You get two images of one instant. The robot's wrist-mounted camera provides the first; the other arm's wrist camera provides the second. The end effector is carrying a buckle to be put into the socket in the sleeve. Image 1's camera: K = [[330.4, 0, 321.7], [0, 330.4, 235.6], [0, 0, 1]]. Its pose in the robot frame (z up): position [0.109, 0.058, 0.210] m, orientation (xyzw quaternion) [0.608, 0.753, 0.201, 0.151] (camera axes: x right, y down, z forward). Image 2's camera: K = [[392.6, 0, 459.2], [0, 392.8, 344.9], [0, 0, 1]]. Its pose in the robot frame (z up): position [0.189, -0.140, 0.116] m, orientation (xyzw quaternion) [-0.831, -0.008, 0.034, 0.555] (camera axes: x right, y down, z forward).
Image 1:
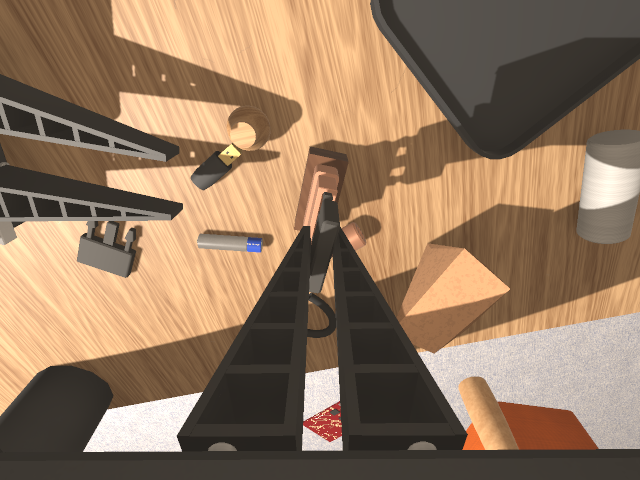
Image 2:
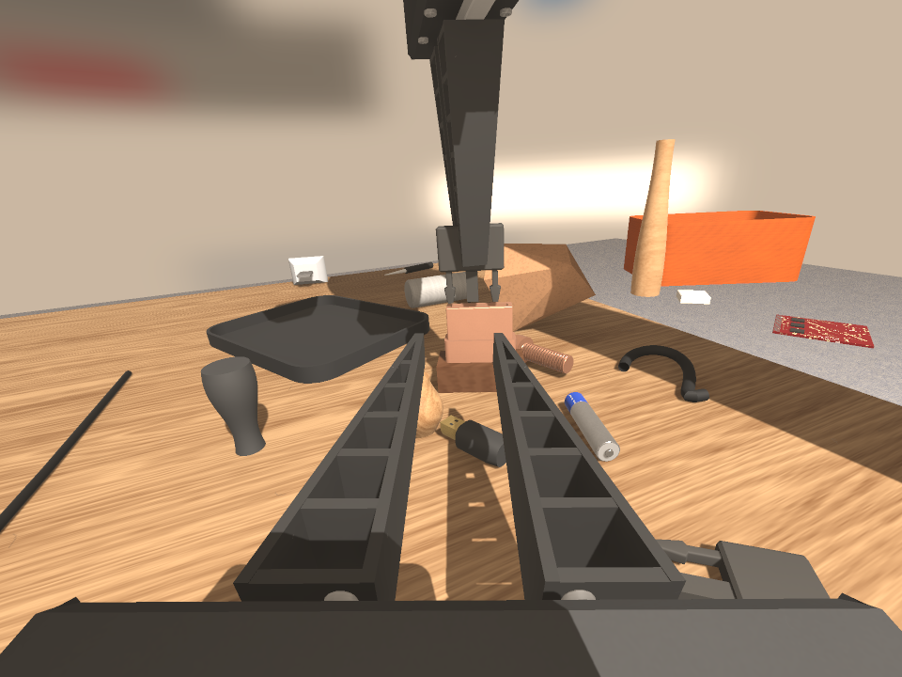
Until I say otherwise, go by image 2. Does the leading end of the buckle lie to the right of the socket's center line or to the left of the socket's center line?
Left
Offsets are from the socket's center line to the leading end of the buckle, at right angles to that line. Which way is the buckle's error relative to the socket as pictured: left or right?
Left
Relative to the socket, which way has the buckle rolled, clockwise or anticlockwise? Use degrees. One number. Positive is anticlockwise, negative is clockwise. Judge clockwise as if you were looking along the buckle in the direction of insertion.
-0.9
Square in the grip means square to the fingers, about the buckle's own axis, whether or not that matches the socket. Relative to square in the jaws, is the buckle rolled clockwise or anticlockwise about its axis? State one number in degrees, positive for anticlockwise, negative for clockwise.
-13.5
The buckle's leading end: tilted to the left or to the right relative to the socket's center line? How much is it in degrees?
0.5° right
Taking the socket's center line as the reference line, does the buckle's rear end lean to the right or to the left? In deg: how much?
0.5° left
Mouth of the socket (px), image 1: [320, 221]
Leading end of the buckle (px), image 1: [321, 217]
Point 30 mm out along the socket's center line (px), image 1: [321, 250]
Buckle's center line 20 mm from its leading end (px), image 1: [321, 235]
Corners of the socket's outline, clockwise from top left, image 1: [322, 192], [331, 194], [318, 247], [310, 245]
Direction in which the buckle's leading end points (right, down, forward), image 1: [0.00, -0.48, 0.88]
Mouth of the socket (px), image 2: [479, 305]
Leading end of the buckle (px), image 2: [473, 301]
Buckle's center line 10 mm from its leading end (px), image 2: [472, 284]
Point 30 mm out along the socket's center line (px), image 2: [477, 252]
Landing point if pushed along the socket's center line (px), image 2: [473, 305]
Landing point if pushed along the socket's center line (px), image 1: [321, 215]
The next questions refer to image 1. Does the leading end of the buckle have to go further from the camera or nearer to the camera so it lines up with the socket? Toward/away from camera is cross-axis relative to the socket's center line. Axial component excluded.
Further
